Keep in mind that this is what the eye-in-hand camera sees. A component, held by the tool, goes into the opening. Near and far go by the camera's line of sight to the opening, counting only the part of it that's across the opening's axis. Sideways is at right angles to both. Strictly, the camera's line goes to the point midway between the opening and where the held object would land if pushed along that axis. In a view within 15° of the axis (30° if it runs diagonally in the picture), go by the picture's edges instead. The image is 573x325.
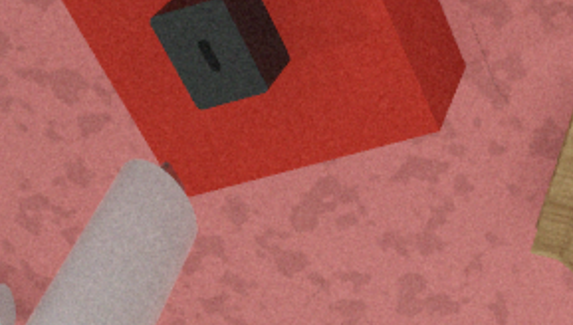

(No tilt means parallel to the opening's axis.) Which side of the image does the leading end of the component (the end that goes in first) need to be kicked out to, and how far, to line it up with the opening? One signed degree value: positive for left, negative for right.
-4°
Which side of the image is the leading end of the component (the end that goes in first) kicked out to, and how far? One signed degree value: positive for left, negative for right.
4°
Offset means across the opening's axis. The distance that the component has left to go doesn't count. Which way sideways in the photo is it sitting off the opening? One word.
right
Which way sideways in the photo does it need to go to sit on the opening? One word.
left
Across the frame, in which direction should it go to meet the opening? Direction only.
left
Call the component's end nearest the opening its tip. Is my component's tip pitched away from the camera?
Yes.
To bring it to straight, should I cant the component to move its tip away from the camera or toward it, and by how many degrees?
Tip toward the camera, 8°
